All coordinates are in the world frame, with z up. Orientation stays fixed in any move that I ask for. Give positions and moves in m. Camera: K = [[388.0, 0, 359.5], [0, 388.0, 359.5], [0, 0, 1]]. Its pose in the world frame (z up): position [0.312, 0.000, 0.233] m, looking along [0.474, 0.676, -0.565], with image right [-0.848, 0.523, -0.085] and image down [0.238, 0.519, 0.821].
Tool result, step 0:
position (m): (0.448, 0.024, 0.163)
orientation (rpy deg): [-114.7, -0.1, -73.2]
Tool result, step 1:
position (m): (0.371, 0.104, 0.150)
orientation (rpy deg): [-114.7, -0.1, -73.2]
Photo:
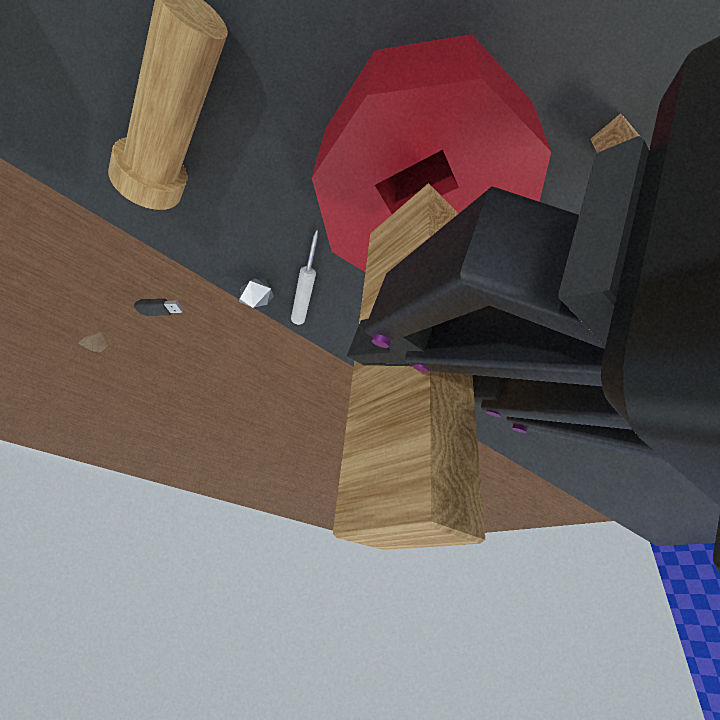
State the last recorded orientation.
[-114.7, -0.1, -73.2]
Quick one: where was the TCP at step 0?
(0.448, 0.024, 0.163)
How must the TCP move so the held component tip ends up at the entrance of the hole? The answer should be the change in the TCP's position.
(-0.002, -0.001, -0.027)
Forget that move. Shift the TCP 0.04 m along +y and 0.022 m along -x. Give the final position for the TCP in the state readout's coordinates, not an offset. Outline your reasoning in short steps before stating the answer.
Now at (0.371, 0.104, 0.150)
Move by (-0.022, 0.040, 0.000)
x: 0.371 - 0.022 = 0.349
y: 0.104 + 0.040 = 0.144
z: 0.150 + 0.000 = 0.150
=> (0.349, 0.144, 0.150)
